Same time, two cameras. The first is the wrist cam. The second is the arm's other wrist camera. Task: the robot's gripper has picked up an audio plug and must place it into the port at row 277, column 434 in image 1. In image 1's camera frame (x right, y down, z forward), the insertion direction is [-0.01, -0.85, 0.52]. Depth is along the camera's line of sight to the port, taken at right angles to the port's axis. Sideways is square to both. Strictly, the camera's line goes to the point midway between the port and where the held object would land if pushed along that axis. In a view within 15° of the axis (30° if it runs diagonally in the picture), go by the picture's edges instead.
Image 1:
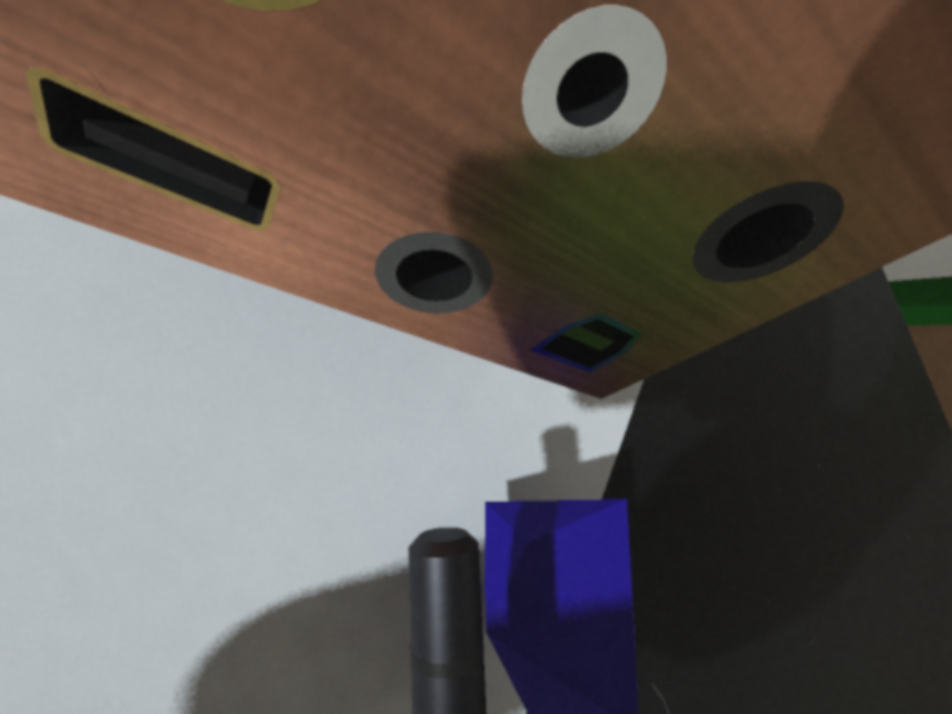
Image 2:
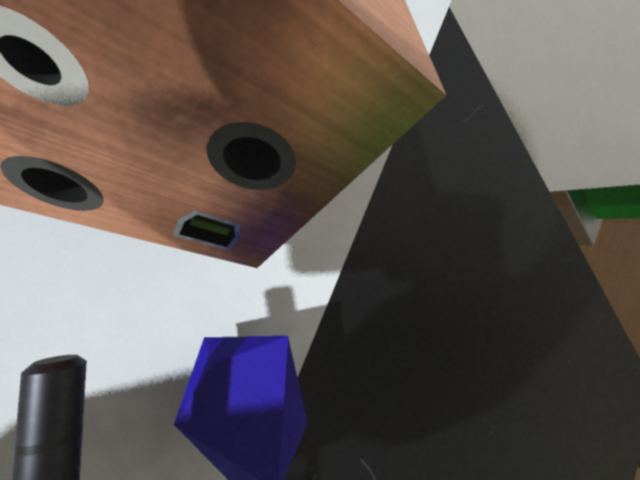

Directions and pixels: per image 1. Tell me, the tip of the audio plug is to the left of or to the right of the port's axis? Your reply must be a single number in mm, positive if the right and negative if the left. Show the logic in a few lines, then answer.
Leading end at [443, 534], port at [434, 277]
Gap along the axis ≈ 20.3 mm
Pushed straight in, it lands at [448, 344]
Its miss has a component of 16.1 px to the right
Scale that way ≈ 9.66 px/mm
Offset = 16.1 / 9.66 = 1.7 mm
Answer: +1.7
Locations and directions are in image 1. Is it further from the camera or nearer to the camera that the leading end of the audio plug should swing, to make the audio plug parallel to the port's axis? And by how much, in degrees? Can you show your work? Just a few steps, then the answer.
If it were straight, the audio plug would be seen about 82° from end-on
It's seen about 106° from end-on
Its tail end leans 106 - 82 = 24° further from the camera, so its leading end points nearer to the camera
Answer: Further, 24°
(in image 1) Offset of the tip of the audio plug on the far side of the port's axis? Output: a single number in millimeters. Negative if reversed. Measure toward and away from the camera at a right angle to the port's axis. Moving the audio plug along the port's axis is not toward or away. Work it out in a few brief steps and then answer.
Image 1: leading end at [443, 534], port at [434, 277]
Image 2: leading end at [56, 359], port at [56, 186]
Let g be the gap along the axis, d the offset away from image 1's camera, and s the offset to the right in image 1
s ≈ 1.7 mm
In image 1 it looks 22.6 mm out along the axis: 0.74 g + 0.67 d - 0.02 s = 22.6
In image 2 it looks 9.3 mm across the axis (right is positive): 0.72 d + 0.69 s = 9.3
Solving: g = 20.4 mm, d = 11.3 mm
Answer: +11.3
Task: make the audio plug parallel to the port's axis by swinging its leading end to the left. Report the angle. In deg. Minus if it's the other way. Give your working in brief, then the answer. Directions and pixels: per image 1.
Leading end at [443, 534]
10 mm back along its center line: [447, 654]
If it were straight, that would be at [439, 673]
The difference has a component of 8.9 px to the right
At about 12.23 px/mm, that's 8.9 / 12.23 = 0.7 mm
Its tail end leans asin(0.7 / 10) = 4° that way, so its leading end points to the left
Answer: -4
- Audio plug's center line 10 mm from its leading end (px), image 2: [50, 440]
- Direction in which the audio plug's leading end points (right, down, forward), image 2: [-0.05, -0.99, 0.13]
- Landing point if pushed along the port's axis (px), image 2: [113, 231]
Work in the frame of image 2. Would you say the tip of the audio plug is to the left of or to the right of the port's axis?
Right
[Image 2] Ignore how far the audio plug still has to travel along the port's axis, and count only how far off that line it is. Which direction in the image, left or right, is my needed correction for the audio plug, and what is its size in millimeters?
Left, 8.6 mm
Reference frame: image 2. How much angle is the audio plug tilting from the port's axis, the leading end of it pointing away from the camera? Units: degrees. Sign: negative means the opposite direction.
-16
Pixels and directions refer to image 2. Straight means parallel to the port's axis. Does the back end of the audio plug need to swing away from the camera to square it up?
No
